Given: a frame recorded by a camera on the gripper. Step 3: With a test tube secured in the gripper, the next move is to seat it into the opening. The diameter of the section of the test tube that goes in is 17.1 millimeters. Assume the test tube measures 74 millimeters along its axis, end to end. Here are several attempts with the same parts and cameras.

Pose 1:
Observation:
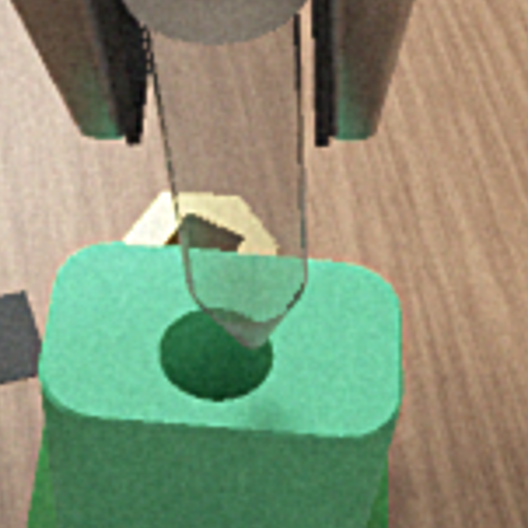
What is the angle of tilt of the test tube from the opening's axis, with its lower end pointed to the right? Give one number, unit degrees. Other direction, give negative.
+7

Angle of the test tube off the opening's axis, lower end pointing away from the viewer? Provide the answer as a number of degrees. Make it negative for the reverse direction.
+2

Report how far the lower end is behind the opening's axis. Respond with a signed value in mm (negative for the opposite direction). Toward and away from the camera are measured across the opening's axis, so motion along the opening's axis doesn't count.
-1.9

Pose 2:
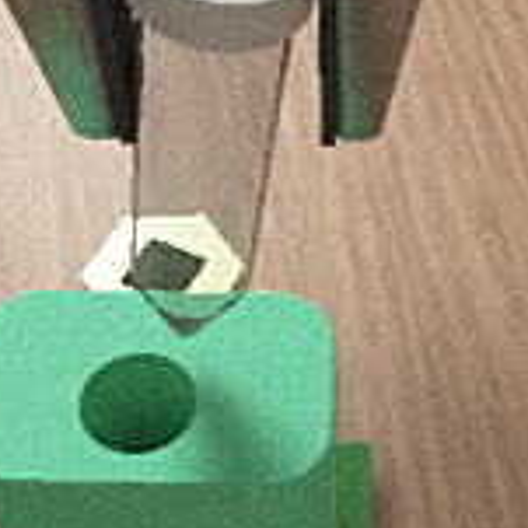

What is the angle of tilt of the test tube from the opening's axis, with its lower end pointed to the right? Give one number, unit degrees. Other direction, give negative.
-8

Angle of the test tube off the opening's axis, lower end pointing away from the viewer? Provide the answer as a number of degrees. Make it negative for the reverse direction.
+4

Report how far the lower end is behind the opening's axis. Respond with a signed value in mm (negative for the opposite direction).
+7.8

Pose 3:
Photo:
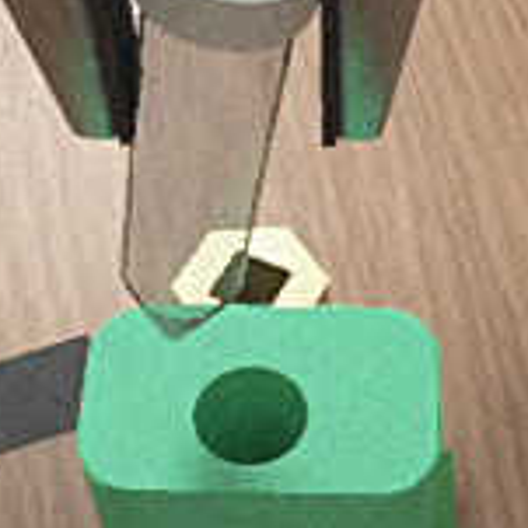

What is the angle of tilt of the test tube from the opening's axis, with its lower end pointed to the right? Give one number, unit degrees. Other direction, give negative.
-10

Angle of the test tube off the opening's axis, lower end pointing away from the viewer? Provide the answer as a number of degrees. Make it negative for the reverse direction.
+3

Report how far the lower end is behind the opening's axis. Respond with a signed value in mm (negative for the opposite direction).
+9.6

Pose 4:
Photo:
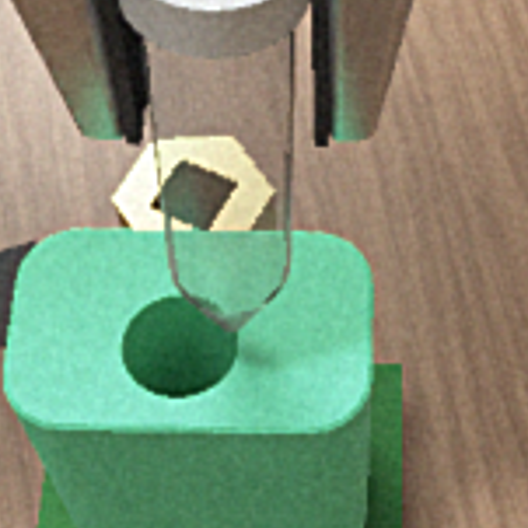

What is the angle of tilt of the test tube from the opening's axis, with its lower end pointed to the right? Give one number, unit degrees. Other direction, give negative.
-3

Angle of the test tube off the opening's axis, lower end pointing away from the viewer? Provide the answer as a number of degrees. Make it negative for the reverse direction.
-2

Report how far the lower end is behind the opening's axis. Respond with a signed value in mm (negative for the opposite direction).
+0.7

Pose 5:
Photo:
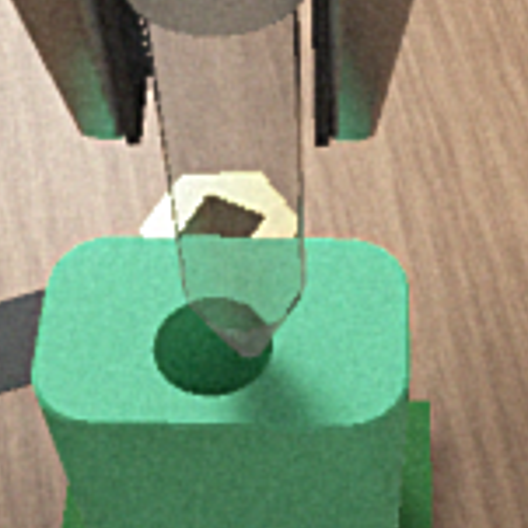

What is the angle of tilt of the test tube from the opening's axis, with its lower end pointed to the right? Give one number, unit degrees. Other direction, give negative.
-1

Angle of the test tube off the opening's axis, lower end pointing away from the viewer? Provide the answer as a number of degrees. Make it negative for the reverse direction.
-2

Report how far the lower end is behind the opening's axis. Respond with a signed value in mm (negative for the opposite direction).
-1.0

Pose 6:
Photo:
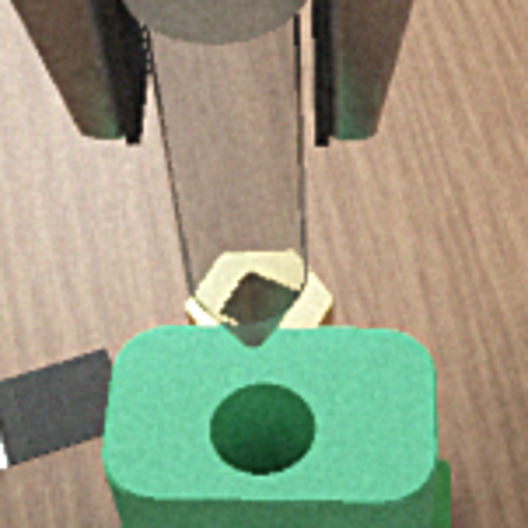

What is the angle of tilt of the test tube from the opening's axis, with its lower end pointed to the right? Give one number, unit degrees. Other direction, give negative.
0

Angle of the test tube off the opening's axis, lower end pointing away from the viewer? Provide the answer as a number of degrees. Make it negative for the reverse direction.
0

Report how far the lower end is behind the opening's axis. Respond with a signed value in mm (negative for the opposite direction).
0.0

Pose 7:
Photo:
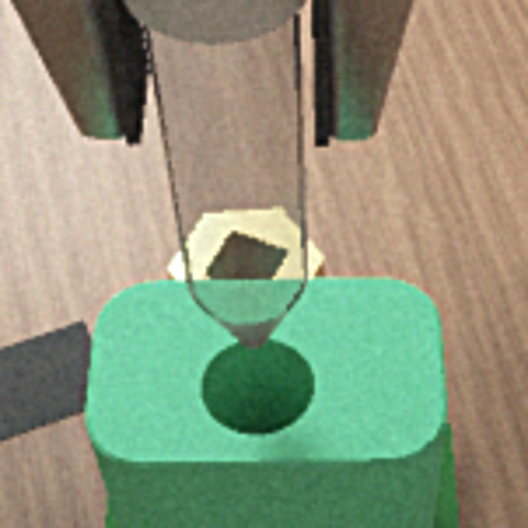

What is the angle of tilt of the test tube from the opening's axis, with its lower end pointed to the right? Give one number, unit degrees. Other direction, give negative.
0

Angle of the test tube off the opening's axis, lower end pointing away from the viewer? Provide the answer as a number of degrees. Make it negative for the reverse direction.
0

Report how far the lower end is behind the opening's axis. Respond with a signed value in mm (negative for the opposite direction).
+1.9

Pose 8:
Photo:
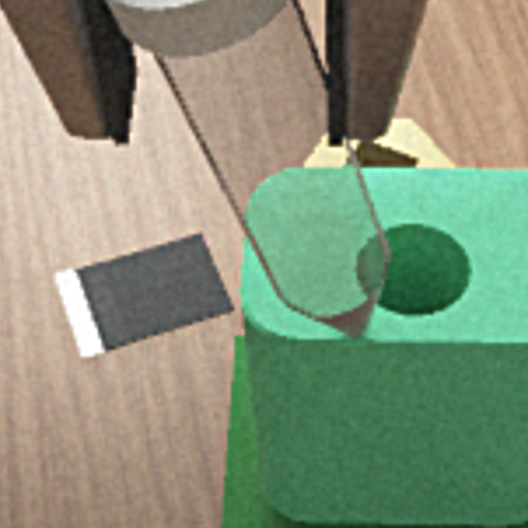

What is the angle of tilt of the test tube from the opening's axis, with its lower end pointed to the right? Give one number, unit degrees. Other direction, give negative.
+14

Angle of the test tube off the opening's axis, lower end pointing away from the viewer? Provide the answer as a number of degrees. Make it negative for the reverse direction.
+2

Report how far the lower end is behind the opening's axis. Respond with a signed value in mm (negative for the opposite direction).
-11.5
